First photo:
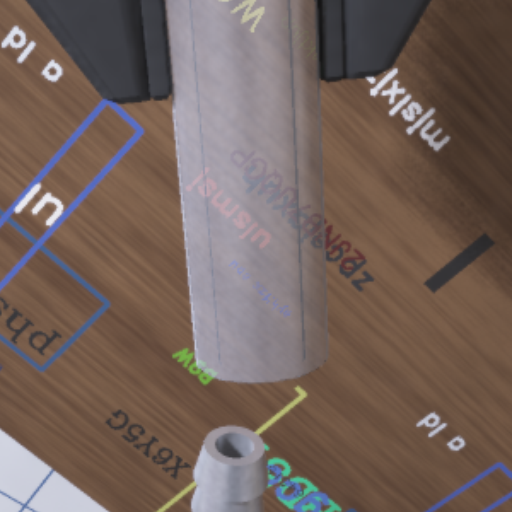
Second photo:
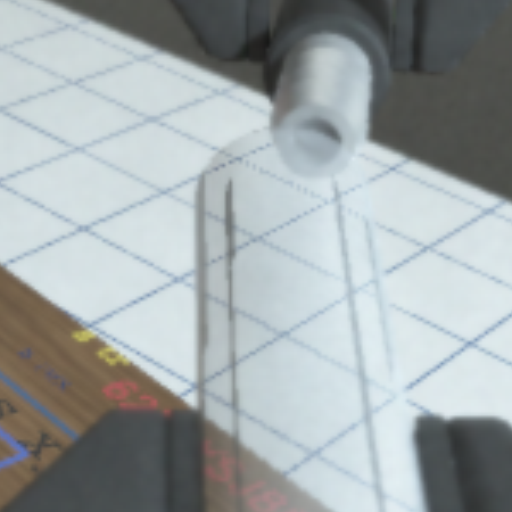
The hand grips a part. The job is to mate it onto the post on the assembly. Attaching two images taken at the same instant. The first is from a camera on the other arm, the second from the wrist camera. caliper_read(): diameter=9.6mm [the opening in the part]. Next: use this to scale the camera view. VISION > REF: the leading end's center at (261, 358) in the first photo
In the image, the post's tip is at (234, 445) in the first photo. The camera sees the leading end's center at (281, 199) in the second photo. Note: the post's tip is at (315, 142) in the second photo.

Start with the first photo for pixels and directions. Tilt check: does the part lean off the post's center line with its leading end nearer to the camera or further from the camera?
nearer
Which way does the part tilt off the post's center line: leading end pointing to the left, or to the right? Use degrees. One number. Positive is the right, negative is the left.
10
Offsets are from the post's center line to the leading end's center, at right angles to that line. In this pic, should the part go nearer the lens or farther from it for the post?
Nearer
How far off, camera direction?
1.5 mm too far from the camera.
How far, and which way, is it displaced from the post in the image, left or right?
2.0 mm right
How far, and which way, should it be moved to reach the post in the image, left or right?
2.0 mm left
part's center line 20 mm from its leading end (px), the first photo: (250, 179)
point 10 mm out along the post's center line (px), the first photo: (241, 377)
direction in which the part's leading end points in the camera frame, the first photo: [0.10, 0.92, 0.37]
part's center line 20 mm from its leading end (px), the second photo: (296, 354)
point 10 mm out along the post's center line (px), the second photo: (309, 180)
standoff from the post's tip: 11.9 mm
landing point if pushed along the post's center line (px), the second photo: (291, 152)
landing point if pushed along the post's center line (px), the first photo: (251, 439)
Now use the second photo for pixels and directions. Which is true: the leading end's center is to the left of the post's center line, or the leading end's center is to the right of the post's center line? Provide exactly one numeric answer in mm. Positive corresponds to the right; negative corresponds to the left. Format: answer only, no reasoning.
-2.0
